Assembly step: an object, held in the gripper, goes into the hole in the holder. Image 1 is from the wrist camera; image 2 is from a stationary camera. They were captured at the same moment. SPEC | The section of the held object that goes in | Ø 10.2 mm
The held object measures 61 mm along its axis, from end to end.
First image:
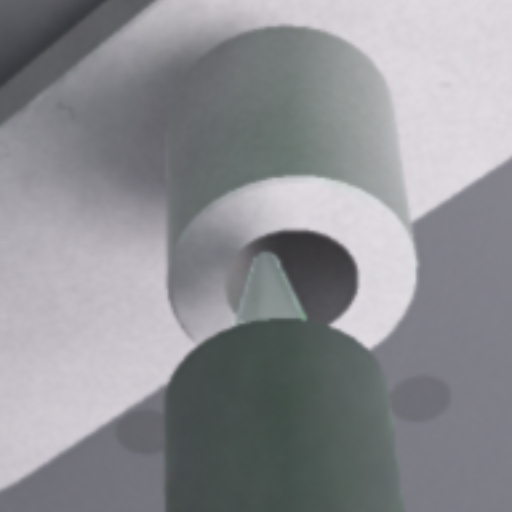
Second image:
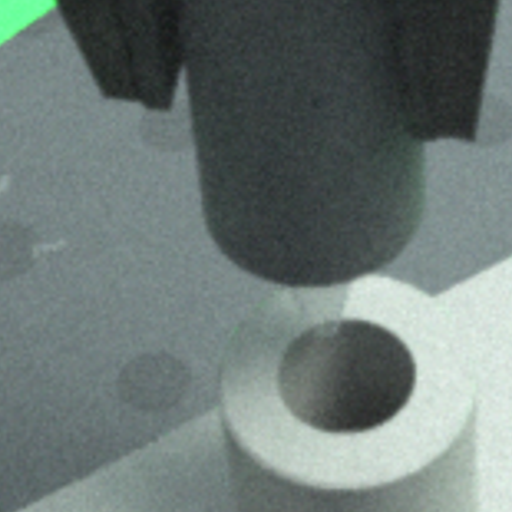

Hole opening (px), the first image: (291, 284)
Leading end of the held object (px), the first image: (265, 261)
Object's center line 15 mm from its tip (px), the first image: (274, 378)
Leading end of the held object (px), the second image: (324, 328)
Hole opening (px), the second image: (346, 375)
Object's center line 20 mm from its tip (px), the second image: (313, 183)
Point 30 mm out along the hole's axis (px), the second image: (328, 153)
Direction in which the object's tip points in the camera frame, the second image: [0.00, 0.62, 0.78]
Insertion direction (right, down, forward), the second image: [0.01, 0.62, 0.78]
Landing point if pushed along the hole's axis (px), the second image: (325, 337)
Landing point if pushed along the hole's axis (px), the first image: (264, 251)

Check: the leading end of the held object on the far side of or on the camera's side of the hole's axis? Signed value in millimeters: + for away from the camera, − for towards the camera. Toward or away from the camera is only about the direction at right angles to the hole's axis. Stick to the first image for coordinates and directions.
-3.8

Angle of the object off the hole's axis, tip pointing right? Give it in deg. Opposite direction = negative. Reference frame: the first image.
0

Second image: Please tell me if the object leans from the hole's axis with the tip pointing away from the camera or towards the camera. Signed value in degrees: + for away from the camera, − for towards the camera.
0
